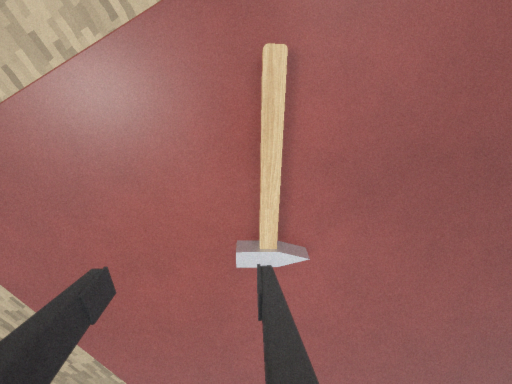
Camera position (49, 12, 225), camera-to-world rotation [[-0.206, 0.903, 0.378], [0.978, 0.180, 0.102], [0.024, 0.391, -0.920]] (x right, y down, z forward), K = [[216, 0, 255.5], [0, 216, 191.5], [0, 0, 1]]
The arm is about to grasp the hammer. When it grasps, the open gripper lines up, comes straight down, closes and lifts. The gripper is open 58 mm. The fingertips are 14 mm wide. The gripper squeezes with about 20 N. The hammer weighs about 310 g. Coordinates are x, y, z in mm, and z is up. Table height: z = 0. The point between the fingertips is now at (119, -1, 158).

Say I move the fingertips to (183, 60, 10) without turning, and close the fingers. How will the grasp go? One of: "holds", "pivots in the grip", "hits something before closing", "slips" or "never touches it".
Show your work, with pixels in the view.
Open fingertips: (243, 230) and (292, 230)
Their height above the table: 10 mm
Way in: clear.
The fingers overlap it by 7 mm from their tips.
Width at the pads: 19 mm
Once gripped, the pads press on it head-on.
Weight: about 310 g
Center of mass: (265, 243), 17 mm horizontally from the middle of where it's gripped
The pads can hold that.
Answer: holds
